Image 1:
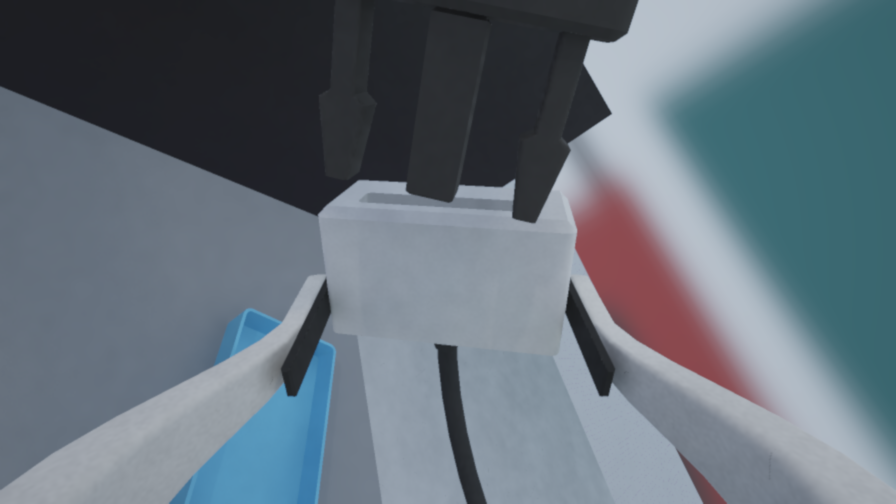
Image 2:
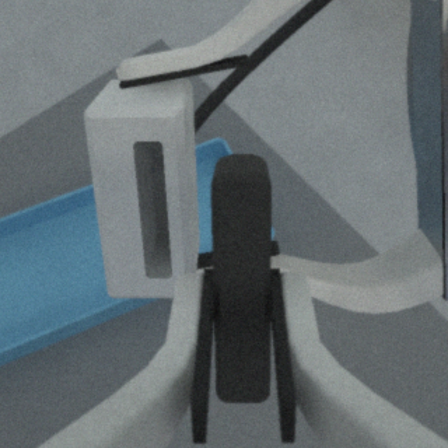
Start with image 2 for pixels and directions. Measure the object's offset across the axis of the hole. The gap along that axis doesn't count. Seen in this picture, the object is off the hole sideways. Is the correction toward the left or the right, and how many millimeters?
Toward the left, 19.1 mm
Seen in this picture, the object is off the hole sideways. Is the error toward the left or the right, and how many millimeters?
Toward the right, 19.1 mm
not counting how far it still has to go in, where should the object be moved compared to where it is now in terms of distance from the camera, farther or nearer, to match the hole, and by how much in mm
farther, 4.3 mm
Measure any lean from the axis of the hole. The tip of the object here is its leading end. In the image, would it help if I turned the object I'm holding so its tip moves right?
No
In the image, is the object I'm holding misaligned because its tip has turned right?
Yes
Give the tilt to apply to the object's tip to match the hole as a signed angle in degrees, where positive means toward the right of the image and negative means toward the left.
-2.0°
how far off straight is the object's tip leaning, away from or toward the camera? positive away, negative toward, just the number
+9.9°
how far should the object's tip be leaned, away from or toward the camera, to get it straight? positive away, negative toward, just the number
-9.9°
